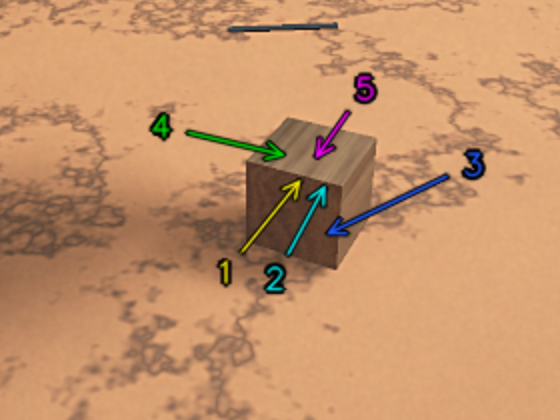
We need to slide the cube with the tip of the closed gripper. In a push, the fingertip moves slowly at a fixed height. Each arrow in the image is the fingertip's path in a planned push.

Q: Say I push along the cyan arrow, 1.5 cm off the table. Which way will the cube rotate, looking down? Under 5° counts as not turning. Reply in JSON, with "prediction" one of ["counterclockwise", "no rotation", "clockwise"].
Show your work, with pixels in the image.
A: The push goes from (288, 254) to (324, 187).
In the image, it goes mostly up.
The center of mass is at (311, 190).
The push's line passes right of the center of mass.
Pushing up, right of the center of mass, turns it counterclockwise.
Answer: {"prediction": "counterclockwise"}
